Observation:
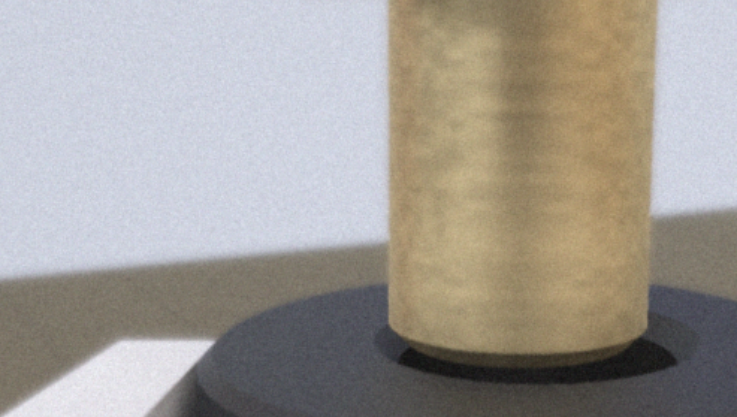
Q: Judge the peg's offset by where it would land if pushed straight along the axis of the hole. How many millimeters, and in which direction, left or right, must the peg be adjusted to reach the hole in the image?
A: 1.7 mm, right
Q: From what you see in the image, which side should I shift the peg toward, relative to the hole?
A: The right
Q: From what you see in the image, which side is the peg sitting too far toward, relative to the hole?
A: The left
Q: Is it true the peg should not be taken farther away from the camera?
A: No
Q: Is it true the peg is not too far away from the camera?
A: Yes
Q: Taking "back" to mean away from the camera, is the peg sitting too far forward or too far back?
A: too far forward
